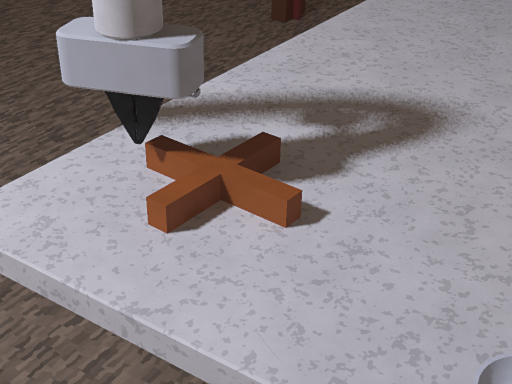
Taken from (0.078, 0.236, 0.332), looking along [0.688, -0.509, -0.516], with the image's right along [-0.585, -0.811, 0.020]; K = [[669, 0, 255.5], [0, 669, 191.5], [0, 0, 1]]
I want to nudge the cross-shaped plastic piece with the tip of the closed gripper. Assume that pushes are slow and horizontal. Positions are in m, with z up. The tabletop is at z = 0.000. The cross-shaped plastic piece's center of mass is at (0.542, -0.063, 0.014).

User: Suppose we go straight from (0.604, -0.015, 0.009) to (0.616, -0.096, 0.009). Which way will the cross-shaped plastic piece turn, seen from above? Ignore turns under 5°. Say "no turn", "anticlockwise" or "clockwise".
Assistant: clockwise
